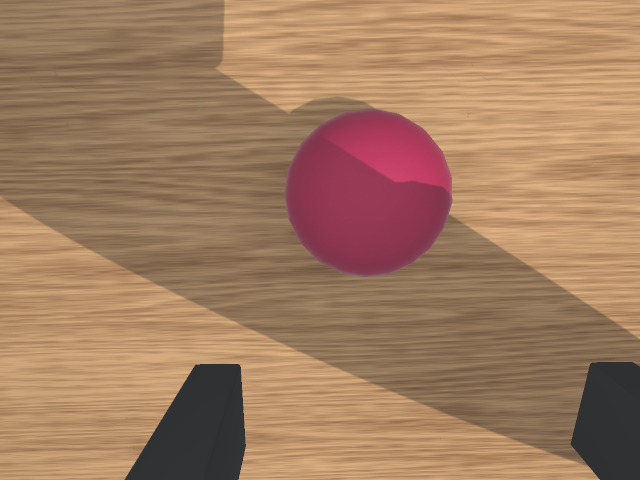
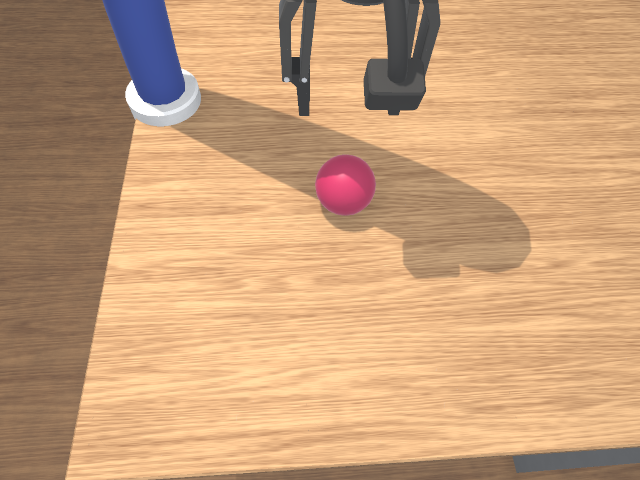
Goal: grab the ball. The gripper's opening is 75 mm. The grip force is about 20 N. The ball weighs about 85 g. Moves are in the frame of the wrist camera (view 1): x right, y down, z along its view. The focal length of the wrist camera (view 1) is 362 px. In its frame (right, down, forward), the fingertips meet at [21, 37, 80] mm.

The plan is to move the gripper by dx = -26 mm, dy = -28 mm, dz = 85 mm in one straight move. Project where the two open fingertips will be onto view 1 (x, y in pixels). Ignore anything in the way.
[225, 260] and [389, 260]

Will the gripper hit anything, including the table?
Yes.

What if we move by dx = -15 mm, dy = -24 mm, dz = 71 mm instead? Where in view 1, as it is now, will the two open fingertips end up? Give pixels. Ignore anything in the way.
[242, 272] and [422, 272]

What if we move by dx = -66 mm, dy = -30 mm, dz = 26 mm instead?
[38, 263] and [295, 262]

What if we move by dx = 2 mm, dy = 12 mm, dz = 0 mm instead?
[254, 463] and [590, 460]

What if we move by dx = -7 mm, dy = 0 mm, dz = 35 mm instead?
[244, 356] and [479, 355]

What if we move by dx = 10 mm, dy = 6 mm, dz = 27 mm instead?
[296, 384] and [547, 382]

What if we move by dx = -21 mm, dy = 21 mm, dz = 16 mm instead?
[176, 458] and [457, 456]

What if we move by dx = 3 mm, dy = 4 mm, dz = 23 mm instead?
[270, 384] and [531, 383]
